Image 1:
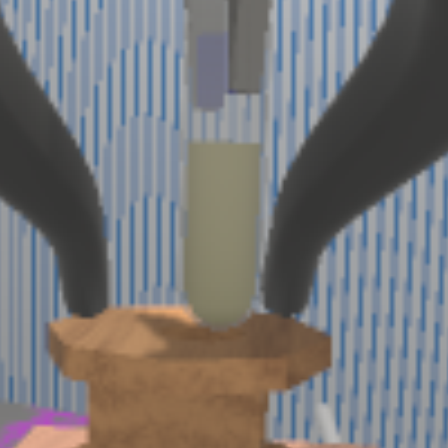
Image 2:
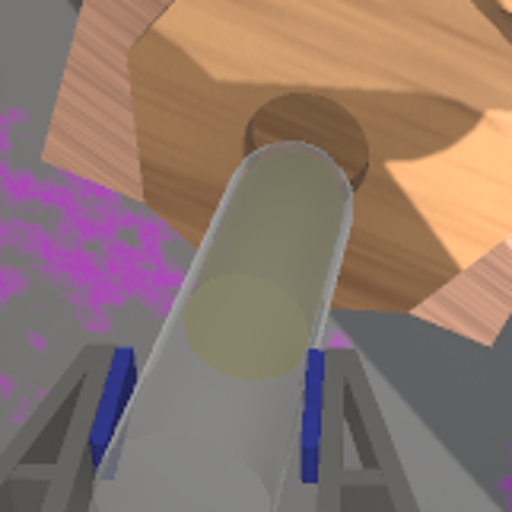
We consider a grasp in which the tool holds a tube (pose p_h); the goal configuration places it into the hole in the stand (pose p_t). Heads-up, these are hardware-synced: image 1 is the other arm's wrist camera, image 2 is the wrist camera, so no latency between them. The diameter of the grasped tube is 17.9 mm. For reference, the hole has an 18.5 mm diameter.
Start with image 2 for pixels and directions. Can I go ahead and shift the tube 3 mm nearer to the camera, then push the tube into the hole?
Yes. It's already straight, so go ahead.
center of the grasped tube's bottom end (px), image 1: [218, 327]
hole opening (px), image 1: [201, 332]
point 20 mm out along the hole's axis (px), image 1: [204, 238]
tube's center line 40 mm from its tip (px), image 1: [224, 137]
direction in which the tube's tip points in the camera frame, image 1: [-0.03, 0.98, 0.18]
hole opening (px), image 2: [305, 153]
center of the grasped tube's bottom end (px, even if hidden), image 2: [300, 177]
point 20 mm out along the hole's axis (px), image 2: [281, 221]
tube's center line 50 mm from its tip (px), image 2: [225, 385]
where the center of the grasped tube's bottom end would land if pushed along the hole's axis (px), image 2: [301, 173]
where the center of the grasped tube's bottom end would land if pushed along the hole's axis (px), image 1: [218, 332]
